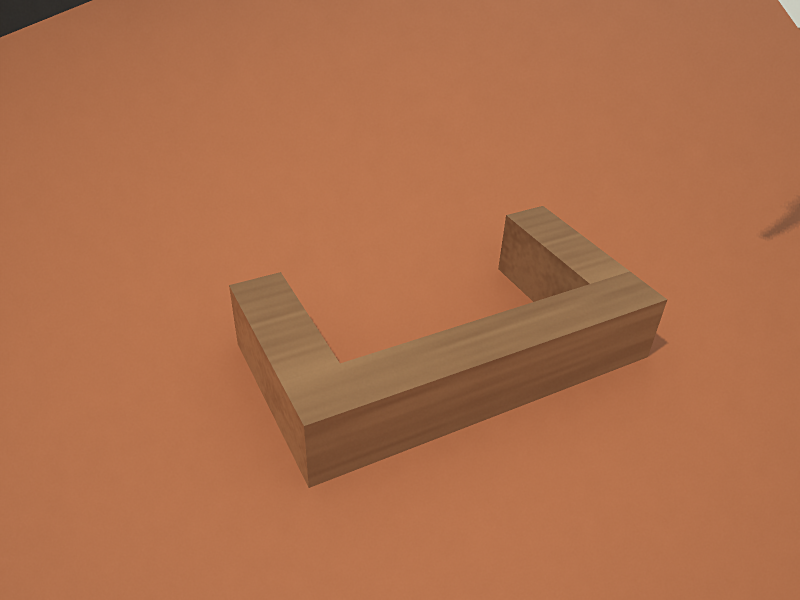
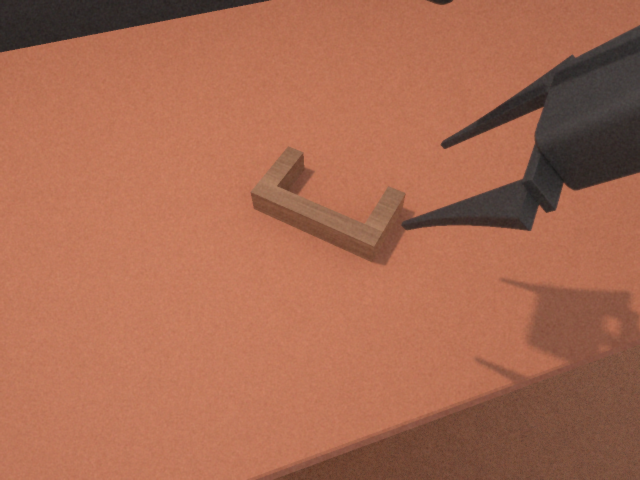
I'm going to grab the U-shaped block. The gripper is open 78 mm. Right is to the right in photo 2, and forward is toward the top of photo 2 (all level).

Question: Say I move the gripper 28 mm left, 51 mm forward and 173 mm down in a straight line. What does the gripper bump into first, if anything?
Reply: The U-shaped block
